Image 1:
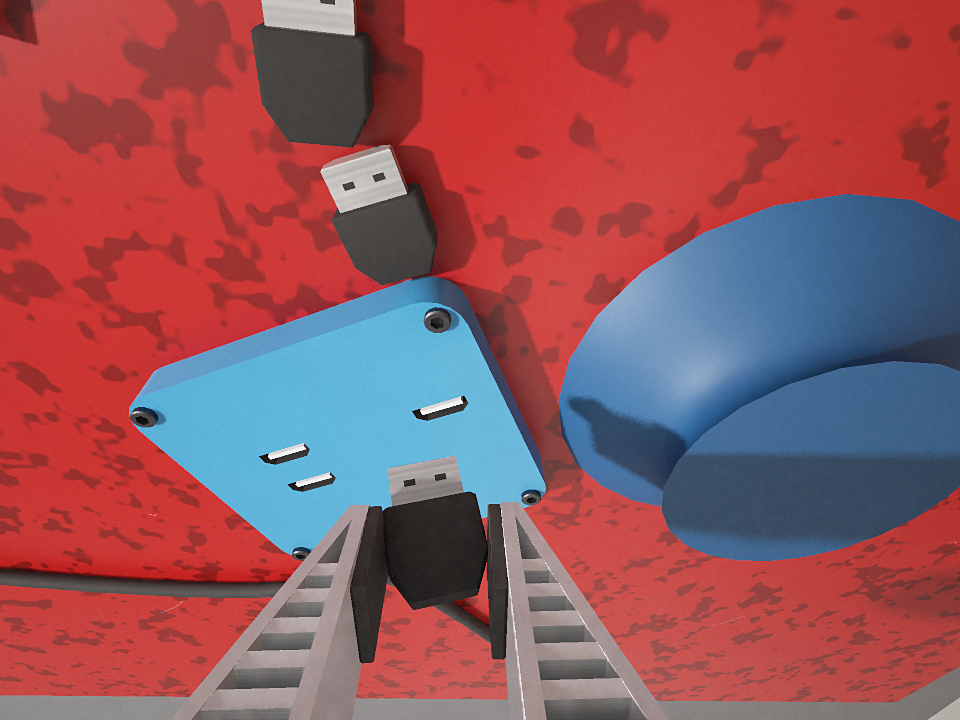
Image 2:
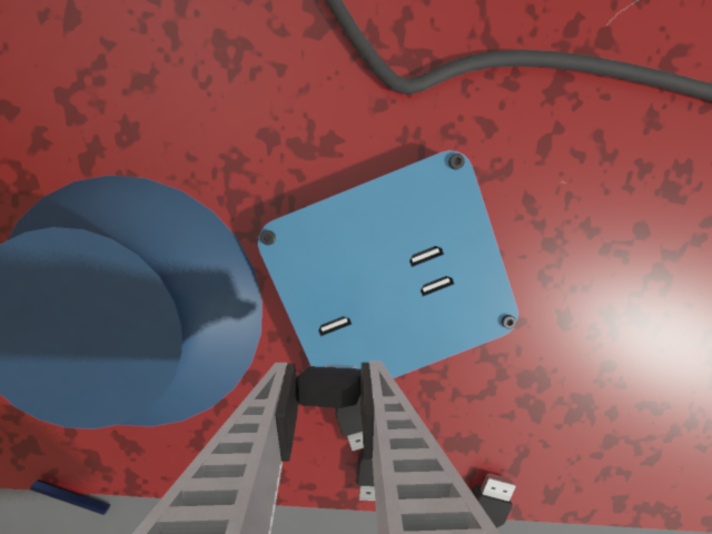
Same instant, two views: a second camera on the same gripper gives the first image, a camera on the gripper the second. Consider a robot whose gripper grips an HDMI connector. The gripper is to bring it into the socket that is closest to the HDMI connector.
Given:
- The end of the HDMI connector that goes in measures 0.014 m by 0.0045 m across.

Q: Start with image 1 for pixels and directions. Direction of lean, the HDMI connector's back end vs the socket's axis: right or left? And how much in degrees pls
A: Right, 12°
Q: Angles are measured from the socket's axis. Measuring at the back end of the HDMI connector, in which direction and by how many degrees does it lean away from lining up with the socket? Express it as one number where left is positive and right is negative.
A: -12°
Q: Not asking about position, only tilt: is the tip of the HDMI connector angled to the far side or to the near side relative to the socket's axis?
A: Near side
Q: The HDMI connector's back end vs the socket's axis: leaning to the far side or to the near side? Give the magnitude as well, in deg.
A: Far side, 10°
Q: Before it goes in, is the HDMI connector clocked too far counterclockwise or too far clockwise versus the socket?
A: clockwise
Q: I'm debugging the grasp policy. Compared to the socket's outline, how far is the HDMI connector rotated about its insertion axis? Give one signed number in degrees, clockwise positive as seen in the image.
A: 21°
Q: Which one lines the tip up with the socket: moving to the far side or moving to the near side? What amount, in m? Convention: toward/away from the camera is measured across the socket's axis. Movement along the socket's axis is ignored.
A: Far side, 0.0080 m
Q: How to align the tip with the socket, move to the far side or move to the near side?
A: Far side
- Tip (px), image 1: [422, 466]
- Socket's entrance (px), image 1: [441, 409]
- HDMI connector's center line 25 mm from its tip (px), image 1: [444, 591]
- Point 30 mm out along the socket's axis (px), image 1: [437, 512]
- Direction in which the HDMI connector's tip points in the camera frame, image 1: [-0.22, -0.76, 0.61]
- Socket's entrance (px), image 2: [334, 325]
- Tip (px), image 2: [340, 370]
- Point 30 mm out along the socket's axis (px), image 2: [331, 355]
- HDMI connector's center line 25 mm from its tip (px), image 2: [321, 396]
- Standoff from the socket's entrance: 0.0245 m
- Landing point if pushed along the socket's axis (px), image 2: [341, 344]
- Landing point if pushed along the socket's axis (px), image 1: [427, 385]
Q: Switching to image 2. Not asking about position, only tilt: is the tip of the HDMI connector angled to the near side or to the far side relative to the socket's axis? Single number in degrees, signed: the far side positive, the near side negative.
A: +10
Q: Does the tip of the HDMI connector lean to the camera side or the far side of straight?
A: It leans to the far side, by 10°.
